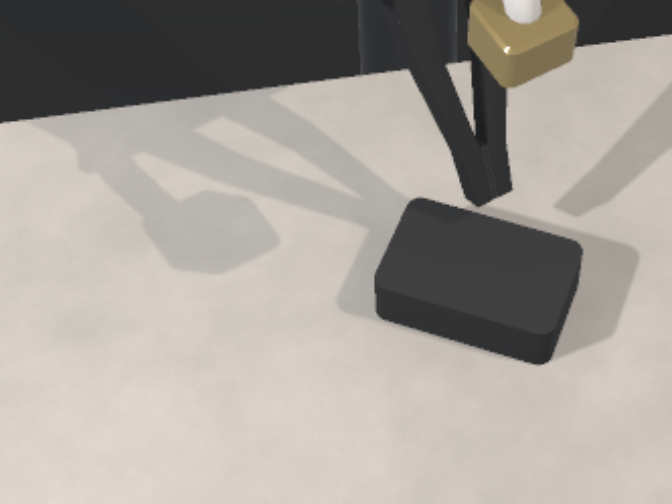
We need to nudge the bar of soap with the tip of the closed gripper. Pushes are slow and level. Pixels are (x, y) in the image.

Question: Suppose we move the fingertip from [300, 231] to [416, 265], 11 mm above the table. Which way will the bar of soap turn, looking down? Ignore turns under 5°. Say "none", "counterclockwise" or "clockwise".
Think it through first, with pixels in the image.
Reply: In the image, it goes mostly right.
The center of mass is at [478, 279].
The push's line passes through the center of mass.
Pushing right, through the center of mass, slides it with almost no turn.
Answer: none
